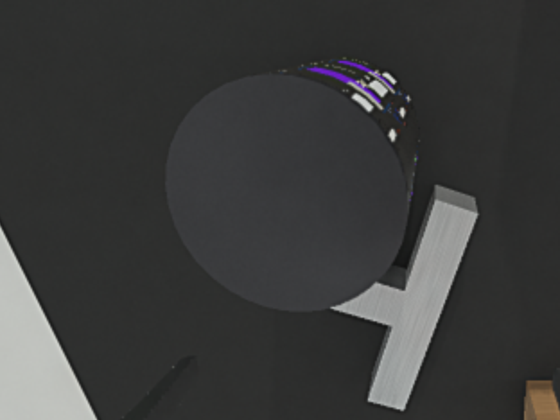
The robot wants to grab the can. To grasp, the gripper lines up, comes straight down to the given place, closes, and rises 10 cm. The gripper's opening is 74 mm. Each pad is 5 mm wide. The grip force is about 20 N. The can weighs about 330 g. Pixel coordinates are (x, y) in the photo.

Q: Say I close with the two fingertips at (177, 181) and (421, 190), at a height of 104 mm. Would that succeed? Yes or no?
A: Yes
